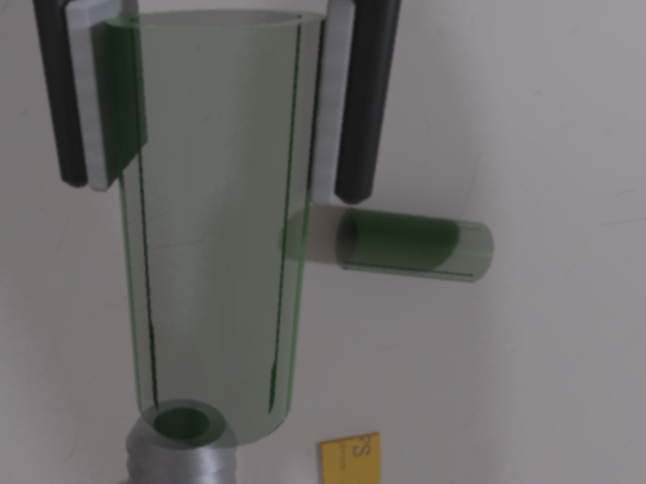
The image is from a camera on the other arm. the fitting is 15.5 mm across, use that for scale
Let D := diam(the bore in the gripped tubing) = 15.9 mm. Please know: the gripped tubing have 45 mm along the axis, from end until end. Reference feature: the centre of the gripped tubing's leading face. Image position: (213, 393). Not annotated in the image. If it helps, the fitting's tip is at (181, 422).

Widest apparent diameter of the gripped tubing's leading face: 155 px
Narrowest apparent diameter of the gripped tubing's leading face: 102 px
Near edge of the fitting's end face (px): (180, 450)
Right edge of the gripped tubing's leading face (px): (291, 393)
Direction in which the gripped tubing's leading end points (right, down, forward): [0.02, 0.87, 0.50]
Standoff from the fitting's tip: 5 mm
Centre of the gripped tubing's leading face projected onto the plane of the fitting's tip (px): (212, 427)
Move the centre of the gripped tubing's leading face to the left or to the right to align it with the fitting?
Left
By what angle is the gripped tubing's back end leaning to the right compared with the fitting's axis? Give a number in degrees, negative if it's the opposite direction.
-1
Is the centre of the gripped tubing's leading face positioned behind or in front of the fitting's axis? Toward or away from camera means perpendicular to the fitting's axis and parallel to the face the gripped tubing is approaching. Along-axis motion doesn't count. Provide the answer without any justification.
In front
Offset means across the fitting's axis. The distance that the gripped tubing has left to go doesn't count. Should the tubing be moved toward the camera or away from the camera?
away from the camera
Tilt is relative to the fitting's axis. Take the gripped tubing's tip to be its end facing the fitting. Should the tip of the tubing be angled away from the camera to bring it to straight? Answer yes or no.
no
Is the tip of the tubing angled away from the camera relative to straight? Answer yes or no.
yes
